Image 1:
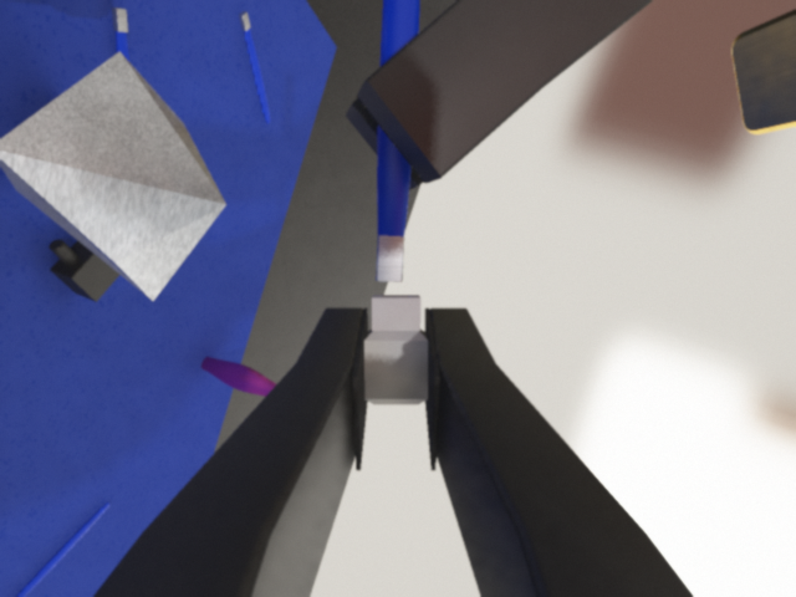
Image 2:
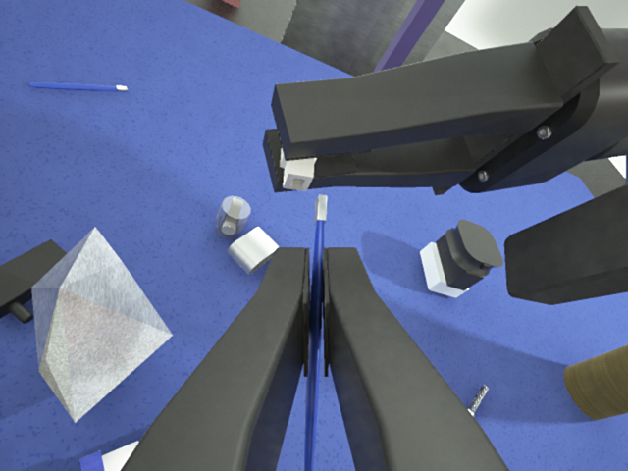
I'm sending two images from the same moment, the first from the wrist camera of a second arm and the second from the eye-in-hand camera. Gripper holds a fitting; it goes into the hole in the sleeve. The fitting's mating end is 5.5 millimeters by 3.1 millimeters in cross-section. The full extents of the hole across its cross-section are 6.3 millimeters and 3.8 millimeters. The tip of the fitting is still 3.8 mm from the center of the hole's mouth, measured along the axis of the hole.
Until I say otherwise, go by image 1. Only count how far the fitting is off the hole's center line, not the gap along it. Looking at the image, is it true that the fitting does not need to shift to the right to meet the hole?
No
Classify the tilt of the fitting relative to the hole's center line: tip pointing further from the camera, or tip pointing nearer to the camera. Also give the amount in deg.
nearer, 1 deg
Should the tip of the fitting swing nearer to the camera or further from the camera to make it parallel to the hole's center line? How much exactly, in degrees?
further, 1 deg
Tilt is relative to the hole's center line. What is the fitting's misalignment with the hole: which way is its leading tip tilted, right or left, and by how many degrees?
Left, 3 degrees
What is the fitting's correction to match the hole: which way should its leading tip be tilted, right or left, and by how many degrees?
Right, 3 degrees
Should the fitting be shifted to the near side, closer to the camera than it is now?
No
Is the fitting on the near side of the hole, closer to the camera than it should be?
Yes
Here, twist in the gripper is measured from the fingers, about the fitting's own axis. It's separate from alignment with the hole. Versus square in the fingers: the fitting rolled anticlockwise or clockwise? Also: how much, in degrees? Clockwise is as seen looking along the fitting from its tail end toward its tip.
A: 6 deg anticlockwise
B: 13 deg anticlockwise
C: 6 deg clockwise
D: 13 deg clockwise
D
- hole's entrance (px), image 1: [396, 296]
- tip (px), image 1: [389, 281]
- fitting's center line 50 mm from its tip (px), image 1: [400, 30]
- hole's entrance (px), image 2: [297, 182]
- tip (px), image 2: [321, 198]
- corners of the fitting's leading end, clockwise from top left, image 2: [318, 194], [327, 195], [323, 202], [315, 201]
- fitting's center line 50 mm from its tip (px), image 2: [314, 352]
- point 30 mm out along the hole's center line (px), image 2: [292, 269]
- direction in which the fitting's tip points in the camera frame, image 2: [0.05, -0.92, 0.39]
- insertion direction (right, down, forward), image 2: [0.04, -0.94, 0.34]
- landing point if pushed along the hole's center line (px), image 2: [321, 188]
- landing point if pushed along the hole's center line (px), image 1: [389, 299]
